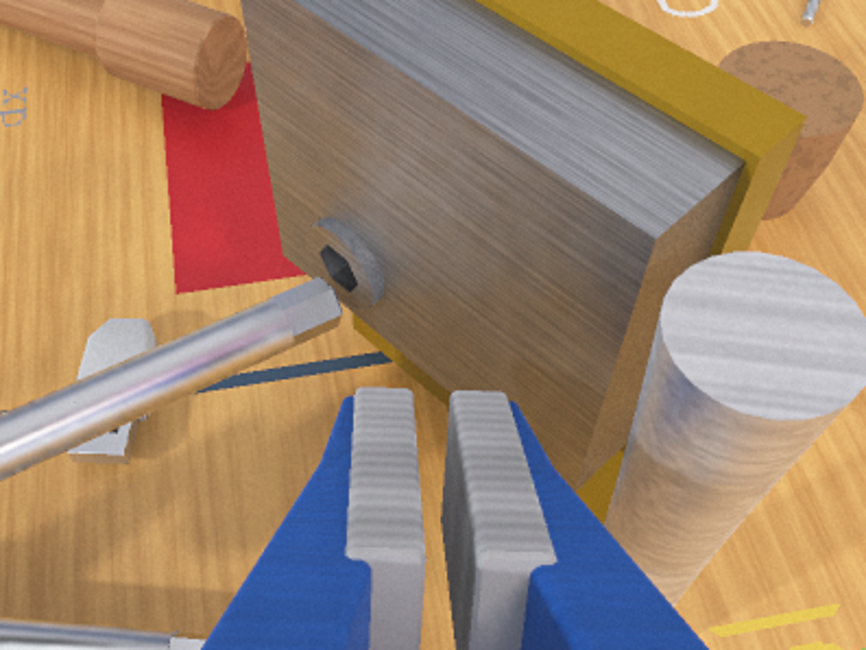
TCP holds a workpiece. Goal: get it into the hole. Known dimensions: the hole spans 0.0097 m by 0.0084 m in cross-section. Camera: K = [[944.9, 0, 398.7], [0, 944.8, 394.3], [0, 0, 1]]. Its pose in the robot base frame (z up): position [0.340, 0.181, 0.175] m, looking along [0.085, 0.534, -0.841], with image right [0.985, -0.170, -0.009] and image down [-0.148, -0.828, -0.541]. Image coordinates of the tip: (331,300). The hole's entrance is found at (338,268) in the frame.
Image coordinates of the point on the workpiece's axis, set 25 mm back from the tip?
(198,359)
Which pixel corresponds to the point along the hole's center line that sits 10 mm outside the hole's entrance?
(293,302)
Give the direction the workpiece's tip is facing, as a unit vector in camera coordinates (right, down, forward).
[0.83, -0.42, 0.37]
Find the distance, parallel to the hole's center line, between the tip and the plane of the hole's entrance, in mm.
2.3 mm
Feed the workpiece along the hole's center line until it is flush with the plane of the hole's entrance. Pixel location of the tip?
(341,293)
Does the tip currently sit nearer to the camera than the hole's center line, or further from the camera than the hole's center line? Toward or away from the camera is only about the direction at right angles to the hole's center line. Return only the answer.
further
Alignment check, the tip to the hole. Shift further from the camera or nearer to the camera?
nearer
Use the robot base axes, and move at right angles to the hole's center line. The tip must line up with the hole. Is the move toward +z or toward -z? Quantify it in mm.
6.4 mm +z
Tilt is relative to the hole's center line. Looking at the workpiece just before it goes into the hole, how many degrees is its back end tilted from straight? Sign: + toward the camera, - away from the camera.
-2°
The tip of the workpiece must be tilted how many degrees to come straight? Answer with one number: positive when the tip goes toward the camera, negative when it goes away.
-2°
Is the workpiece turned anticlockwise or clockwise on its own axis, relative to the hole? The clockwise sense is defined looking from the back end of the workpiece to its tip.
anticlockwise
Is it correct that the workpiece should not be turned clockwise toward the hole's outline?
No
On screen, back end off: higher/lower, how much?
Higher, 12°
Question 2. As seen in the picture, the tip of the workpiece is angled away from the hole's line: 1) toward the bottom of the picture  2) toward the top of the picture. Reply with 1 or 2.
1
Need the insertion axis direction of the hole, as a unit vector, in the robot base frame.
[0.82, 0.57, 0.00]
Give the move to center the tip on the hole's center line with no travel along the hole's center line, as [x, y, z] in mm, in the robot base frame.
[0.0, 0.1, 6.4]
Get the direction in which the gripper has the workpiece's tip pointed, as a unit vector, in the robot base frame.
[0.91, 0.40, -0.09]
